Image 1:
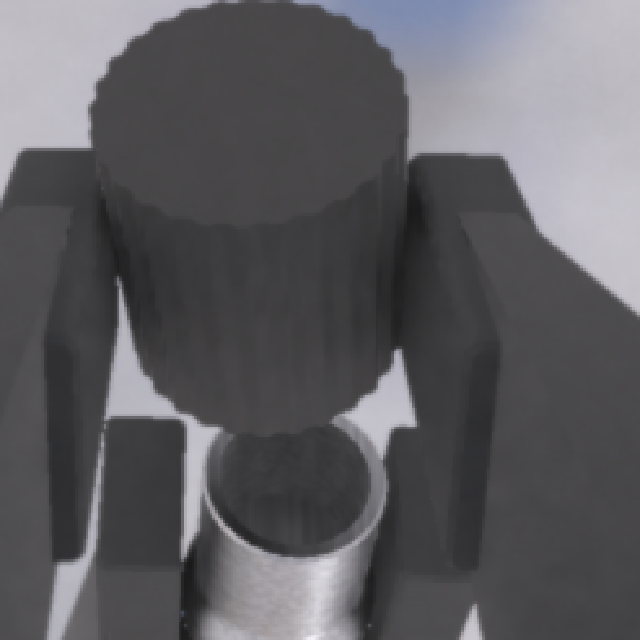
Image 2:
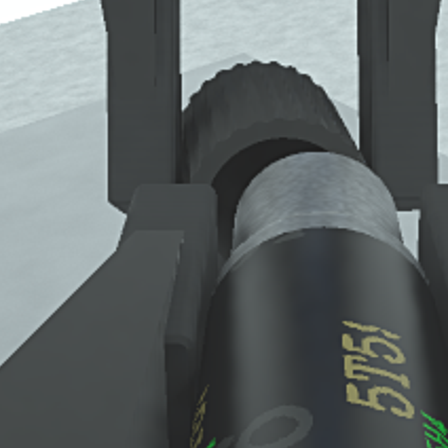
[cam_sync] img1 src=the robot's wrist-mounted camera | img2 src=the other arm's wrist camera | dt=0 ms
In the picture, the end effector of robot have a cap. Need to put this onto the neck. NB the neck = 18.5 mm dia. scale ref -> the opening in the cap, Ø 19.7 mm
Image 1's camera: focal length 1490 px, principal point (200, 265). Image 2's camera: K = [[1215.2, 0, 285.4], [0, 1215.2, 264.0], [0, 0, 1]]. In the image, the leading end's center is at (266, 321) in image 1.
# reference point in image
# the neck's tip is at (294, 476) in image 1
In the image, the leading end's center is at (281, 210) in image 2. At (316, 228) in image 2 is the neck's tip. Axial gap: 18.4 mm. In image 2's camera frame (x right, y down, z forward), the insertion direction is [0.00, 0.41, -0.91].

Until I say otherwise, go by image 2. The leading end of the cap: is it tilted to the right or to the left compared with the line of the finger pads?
Right

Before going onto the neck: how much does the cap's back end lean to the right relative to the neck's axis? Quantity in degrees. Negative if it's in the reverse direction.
-7

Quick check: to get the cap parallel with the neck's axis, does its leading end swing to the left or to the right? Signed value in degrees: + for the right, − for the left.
-7

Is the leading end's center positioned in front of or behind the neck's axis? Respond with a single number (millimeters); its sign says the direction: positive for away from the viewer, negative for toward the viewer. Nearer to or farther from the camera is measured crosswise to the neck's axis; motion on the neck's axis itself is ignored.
5.2

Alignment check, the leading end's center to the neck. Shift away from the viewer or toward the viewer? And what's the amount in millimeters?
Toward, 5.2 mm
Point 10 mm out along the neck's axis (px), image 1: (303, 422)
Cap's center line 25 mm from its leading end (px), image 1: (249, 131)
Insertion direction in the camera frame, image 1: [-0.03, 0.62, 0.78]
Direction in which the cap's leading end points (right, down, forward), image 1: [0.09, 0.63, 0.77]
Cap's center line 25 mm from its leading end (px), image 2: (261, 148)
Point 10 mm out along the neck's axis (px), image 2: (314, 196)
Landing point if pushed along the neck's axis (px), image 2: (280, 270)
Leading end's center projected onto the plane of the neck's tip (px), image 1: (254, 430)
